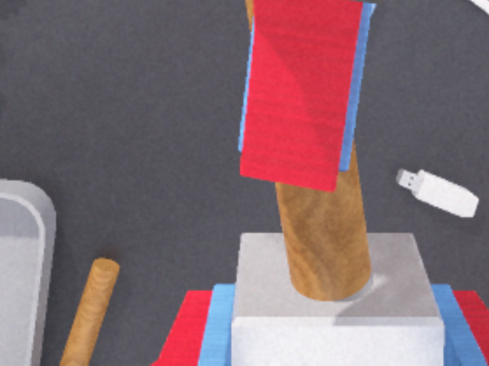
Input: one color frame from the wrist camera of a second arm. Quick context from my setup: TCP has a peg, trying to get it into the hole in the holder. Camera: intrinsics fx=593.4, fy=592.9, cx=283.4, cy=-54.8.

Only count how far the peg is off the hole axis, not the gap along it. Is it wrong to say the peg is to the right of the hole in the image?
Yes
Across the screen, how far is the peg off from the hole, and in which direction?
1.3 mm to the left
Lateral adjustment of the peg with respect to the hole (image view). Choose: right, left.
Right
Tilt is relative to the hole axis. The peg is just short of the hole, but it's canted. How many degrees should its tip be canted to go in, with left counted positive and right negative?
+8°
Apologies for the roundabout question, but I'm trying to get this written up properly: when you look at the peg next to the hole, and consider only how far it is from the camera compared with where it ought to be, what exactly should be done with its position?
Move it farther from the camera
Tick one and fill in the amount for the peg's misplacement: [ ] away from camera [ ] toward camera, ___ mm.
Toward camera, 19.9 mm
